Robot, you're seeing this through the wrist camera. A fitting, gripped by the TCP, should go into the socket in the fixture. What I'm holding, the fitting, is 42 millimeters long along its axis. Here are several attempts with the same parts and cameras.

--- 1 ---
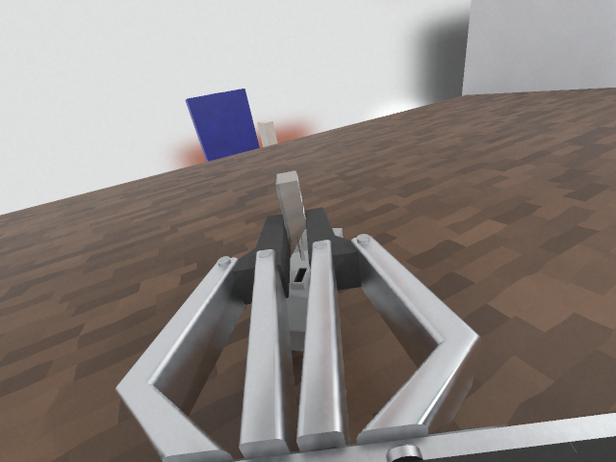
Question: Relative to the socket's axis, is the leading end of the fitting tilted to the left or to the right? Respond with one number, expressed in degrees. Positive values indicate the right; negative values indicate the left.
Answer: 0

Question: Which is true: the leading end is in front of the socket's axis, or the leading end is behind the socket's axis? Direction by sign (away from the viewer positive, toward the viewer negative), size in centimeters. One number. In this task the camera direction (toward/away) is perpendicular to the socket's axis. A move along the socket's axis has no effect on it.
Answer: +0.18
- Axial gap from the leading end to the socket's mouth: 1.01 cm

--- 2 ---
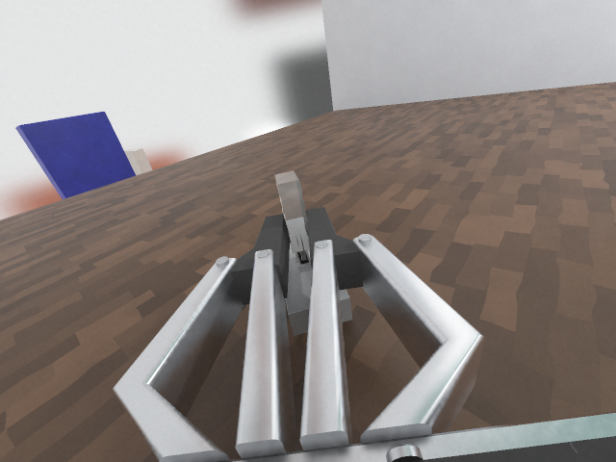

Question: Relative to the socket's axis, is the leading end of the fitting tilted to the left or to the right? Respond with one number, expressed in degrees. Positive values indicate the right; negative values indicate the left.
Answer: 0

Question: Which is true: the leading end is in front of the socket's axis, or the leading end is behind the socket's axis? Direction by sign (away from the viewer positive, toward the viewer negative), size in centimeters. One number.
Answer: -0.03
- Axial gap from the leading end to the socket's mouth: 0.11 cm

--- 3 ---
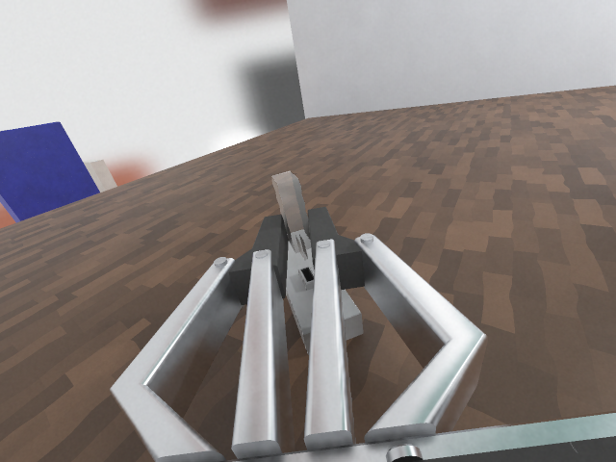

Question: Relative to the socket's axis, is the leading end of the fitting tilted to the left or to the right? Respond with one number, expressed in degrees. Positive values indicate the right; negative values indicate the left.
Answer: +2

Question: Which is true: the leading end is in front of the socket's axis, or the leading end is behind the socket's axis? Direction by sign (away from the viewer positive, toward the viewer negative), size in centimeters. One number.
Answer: +0.29
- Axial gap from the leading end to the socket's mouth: 0.99 cm

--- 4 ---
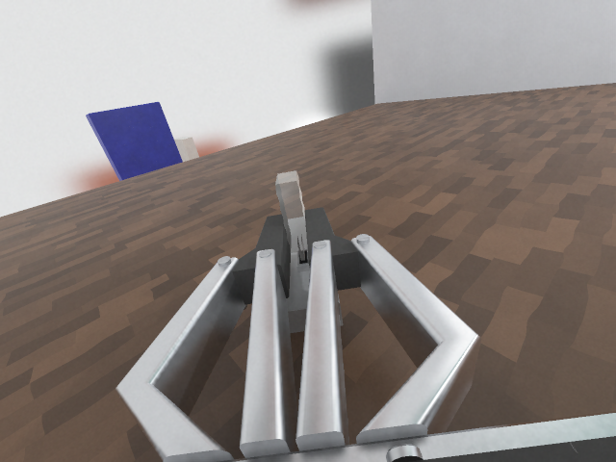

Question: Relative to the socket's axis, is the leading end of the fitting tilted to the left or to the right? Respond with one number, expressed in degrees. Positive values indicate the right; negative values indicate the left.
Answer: 0

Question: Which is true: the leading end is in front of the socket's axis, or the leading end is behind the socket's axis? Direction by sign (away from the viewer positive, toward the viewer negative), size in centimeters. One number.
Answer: 0.00
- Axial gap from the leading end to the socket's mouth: 0.07 cm

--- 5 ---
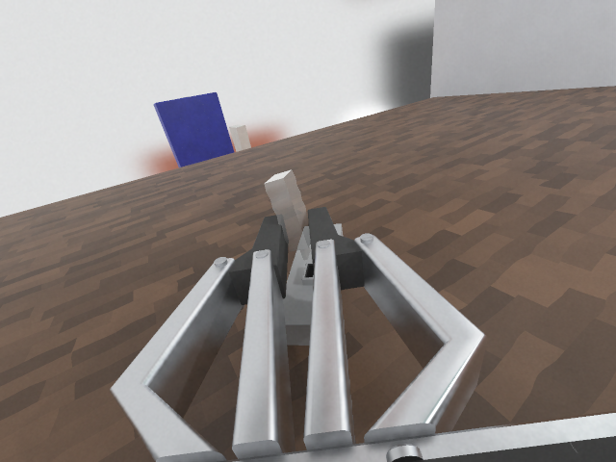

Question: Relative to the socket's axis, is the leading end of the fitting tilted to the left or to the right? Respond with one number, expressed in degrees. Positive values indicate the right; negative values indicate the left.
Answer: +8

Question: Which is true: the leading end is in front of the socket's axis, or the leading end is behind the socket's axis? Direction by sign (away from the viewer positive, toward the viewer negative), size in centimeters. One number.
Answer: +0.02
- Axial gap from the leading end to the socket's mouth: 0.93 cm
